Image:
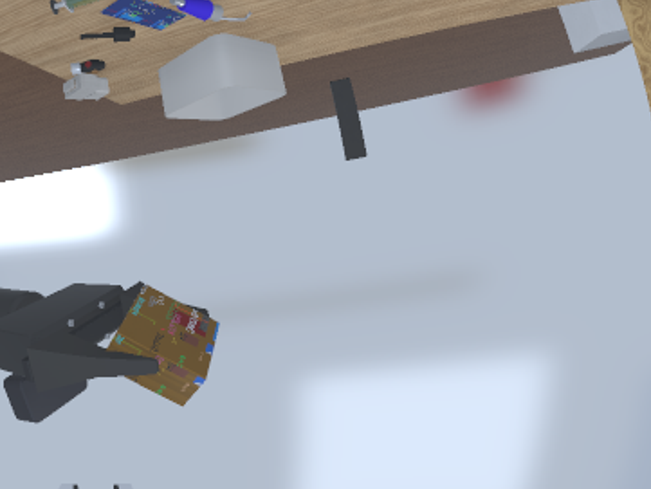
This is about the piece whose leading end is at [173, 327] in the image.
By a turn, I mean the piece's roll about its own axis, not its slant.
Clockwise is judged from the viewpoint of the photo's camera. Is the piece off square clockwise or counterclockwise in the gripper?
counterclockwise
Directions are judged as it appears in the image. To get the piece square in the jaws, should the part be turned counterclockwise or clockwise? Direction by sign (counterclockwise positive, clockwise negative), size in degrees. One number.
-17
